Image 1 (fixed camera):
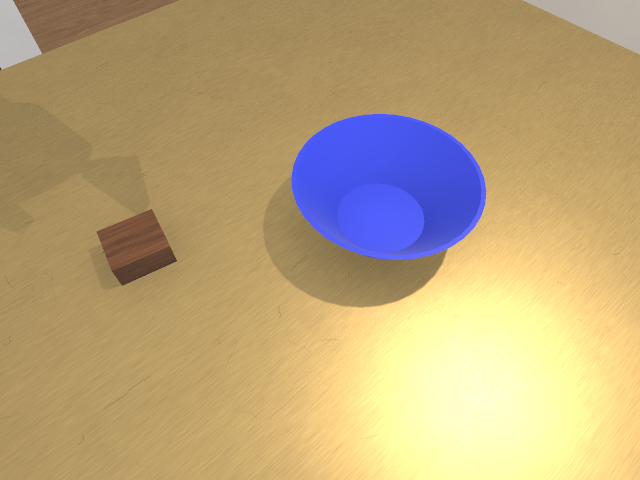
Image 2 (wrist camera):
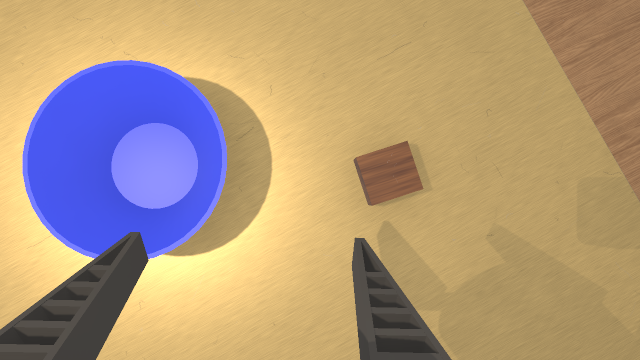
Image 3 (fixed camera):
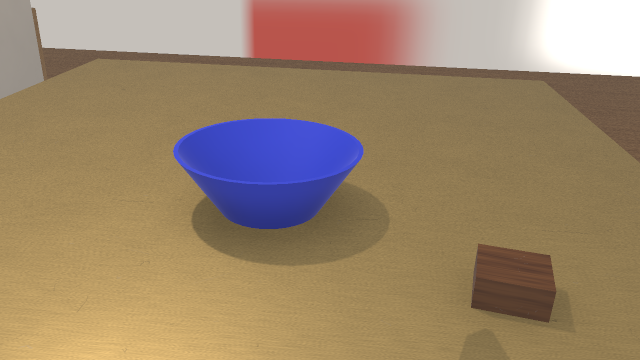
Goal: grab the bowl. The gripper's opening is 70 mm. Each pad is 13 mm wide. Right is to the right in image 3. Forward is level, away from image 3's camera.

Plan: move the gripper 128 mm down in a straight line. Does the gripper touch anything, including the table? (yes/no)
no
